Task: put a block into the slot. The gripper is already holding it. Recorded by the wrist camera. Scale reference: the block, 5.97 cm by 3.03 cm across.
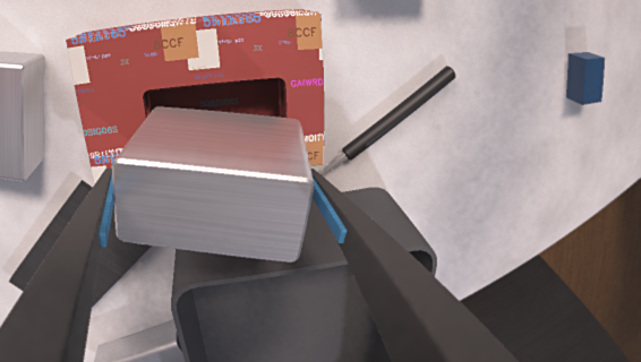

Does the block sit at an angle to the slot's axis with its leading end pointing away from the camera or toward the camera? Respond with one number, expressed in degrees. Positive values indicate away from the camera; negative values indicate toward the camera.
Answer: -1
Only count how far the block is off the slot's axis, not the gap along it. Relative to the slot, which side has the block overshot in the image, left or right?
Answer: Right
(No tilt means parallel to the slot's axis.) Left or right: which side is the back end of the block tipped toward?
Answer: Left
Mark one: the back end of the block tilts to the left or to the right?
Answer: left
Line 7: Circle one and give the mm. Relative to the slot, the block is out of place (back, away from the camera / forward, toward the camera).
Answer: Back, away from the camera, 8.5 mm
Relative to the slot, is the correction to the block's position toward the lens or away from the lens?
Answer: Toward the lens
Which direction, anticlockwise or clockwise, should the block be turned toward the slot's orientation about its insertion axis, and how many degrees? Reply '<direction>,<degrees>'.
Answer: anticlockwise,8
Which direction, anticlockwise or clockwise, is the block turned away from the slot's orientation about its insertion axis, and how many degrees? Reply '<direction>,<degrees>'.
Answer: clockwise,8
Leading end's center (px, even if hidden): (224, 146)
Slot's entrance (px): (217, 118)
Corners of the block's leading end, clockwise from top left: (154, 107), (299, 120), (290, 185), (155, 170)
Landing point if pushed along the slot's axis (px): (222, 136)
